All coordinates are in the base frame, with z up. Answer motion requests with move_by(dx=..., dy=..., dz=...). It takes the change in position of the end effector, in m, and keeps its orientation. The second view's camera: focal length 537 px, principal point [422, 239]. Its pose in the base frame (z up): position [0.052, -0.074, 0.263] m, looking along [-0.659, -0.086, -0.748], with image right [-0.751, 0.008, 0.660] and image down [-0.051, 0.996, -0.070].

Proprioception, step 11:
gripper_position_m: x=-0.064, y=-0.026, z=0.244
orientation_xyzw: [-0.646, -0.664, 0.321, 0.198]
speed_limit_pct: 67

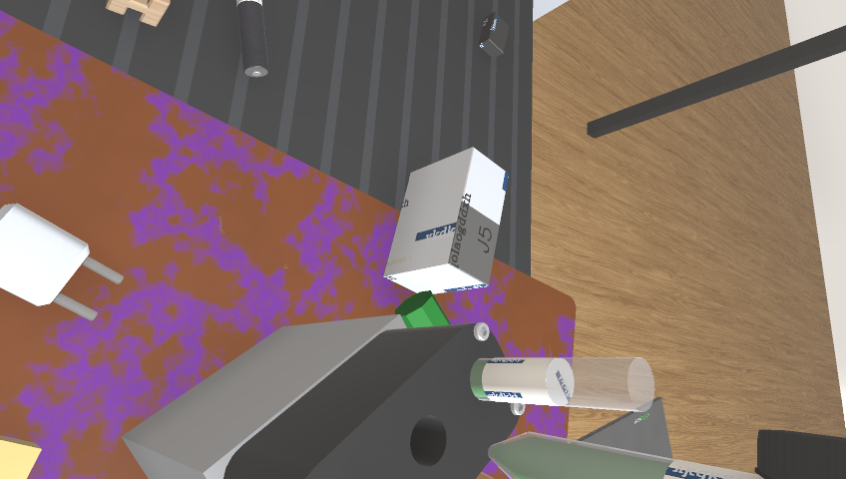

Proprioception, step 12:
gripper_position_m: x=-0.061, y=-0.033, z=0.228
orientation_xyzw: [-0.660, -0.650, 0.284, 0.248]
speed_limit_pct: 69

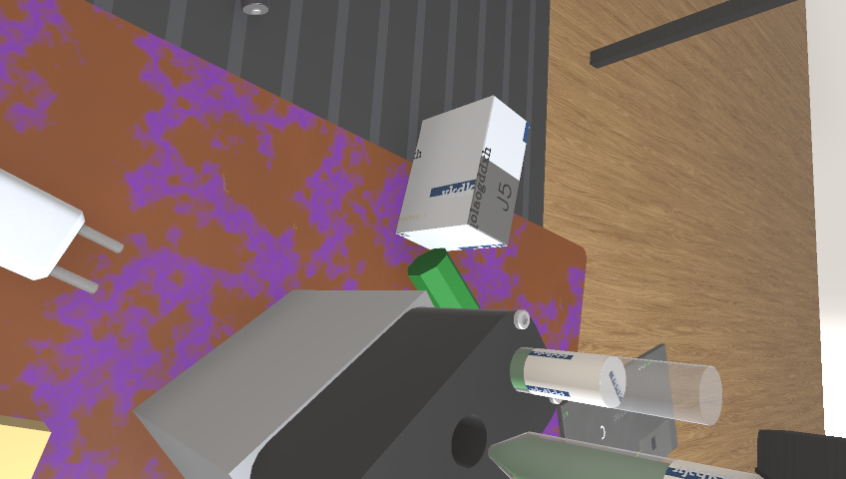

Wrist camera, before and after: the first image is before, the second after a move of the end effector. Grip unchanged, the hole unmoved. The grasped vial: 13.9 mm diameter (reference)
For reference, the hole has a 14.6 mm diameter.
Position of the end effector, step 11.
x=-0.064, y=-0.026, z=0.244
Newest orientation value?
[-0.660, -0.650, 0.284, 0.248]
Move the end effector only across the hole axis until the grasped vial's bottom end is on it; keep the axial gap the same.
move_by(dx=0.000, dy=-0.001, dz=0.000)
